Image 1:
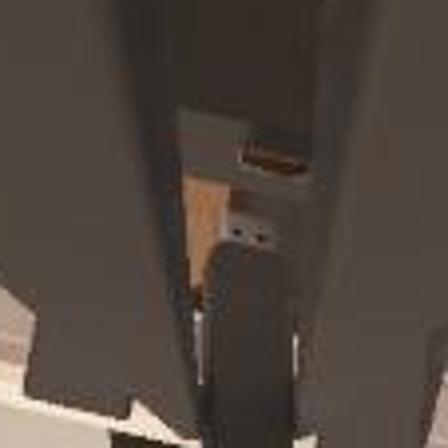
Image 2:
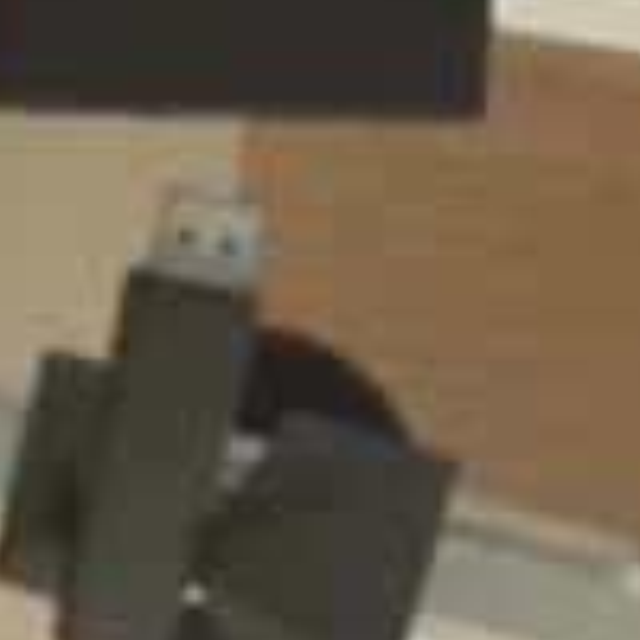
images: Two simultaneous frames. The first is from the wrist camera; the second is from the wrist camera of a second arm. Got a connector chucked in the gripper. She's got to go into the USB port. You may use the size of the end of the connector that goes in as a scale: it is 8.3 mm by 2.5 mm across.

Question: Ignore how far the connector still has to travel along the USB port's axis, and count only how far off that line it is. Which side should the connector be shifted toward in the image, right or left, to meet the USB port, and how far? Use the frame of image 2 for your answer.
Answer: Left, 1.9 mm
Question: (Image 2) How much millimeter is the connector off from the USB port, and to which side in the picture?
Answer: 1.9 mm to the right
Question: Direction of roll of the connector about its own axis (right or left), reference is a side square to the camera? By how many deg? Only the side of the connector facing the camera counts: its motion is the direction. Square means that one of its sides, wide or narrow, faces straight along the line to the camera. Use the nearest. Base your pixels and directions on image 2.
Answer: Hard to tell from this view: probably between 13 deg left and 16 deg right. A closer look or another angle would help.
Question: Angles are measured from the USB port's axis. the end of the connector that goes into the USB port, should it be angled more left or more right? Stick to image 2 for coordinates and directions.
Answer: left
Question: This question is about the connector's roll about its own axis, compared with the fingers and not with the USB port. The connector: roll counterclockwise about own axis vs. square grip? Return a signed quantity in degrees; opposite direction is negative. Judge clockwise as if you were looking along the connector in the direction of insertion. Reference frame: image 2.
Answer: -18
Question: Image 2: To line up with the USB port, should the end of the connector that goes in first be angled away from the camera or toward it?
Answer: away
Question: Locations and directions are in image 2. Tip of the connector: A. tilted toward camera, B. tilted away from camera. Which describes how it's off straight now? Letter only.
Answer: A
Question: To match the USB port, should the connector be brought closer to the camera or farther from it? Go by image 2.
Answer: Farther
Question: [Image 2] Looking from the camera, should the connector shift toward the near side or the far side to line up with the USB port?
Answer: Far side
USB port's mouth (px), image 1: [274, 163]
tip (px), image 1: [246, 222]
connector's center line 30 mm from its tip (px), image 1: [246, 420]
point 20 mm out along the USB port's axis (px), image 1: [241, 306]
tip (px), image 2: [215, 196]
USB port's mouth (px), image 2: [194, 112]
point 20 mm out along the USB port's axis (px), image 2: [184, 363]
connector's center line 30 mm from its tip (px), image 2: [132, 543]
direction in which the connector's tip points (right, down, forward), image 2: [0.22, -0.90, -0.38]
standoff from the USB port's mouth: 6.6 mm
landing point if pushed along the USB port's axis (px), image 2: [218, 110]
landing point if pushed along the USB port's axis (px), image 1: [257, 176]
